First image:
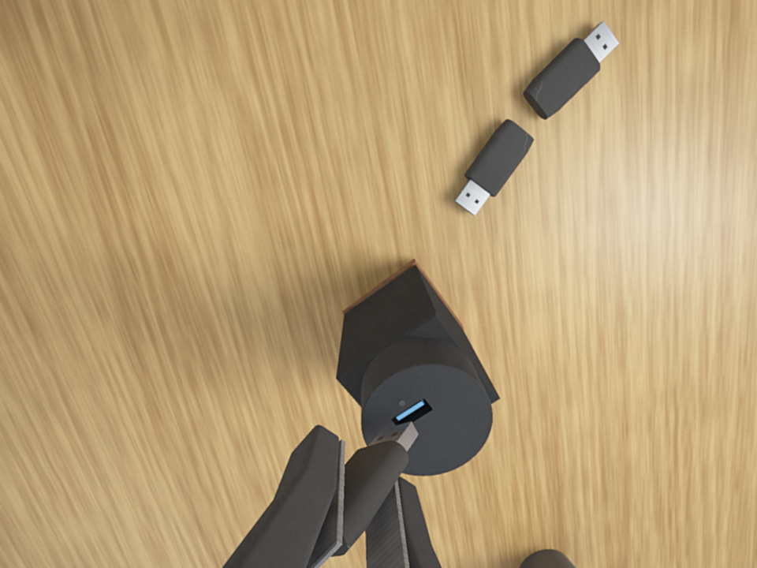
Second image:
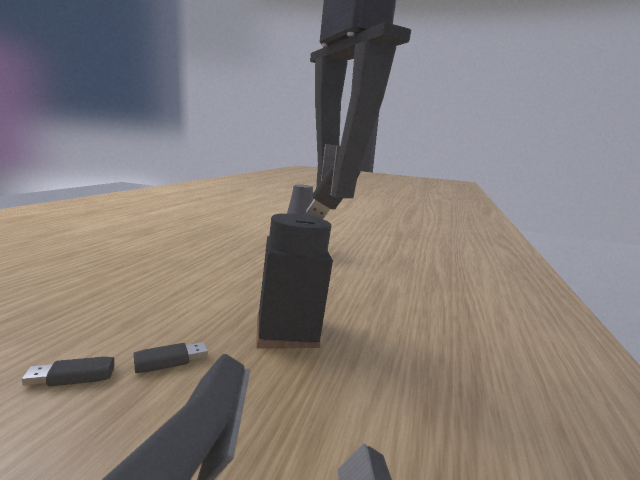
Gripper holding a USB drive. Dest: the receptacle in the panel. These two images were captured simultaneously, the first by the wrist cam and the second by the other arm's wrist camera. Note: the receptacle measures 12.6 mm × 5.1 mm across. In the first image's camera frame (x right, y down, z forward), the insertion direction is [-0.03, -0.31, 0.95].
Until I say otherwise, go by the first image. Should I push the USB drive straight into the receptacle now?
Not yet. Tilt the USB drive's back end 28 deg to the right and 6 deg further from the camera, pivoting on its tip. Roll it 3 deg anticlockwise, as seen from its back end. Move the USB drive 4.6 mm to the right and 2.0 mm nearer to the camera. Then guide it straight in.
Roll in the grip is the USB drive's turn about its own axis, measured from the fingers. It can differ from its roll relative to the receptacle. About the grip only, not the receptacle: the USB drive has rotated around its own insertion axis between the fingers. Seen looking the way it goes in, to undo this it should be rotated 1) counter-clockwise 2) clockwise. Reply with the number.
1
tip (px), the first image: [399, 432]
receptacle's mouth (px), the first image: [411, 414]
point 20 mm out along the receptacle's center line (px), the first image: [420, 460]
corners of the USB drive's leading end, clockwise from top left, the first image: [380, 430], [411, 420], [419, 434], [387, 443]
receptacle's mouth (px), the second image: [305, 222]
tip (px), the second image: [313, 216]
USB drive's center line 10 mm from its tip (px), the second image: [321, 204]
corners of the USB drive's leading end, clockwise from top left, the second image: [306, 210], [321, 218], [321, 221], [305, 213]
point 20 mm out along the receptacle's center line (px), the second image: [309, 192]
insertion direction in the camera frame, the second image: [-0.14, 0.95, 0.28]
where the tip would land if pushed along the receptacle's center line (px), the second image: [312, 223]
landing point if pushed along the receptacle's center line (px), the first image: [398, 421]
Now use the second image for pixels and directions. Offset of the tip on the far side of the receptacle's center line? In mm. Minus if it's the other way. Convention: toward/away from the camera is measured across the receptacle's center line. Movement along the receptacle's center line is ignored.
0.3
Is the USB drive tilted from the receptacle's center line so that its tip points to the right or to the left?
left
